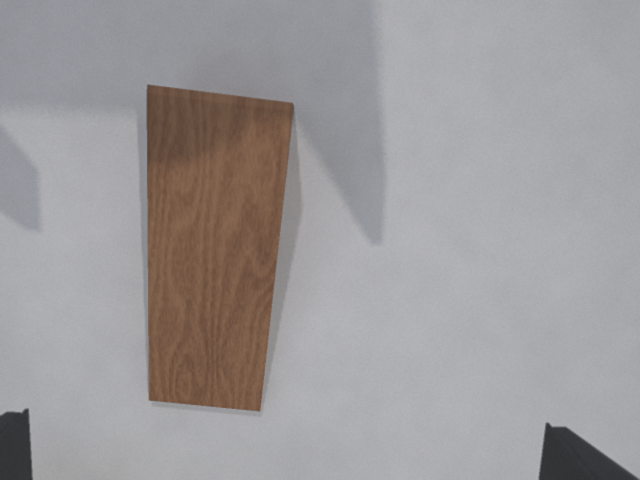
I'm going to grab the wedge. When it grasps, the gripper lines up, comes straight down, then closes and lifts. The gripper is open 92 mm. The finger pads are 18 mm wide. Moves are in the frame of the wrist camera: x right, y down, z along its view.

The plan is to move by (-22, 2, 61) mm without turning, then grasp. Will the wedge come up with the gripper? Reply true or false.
false
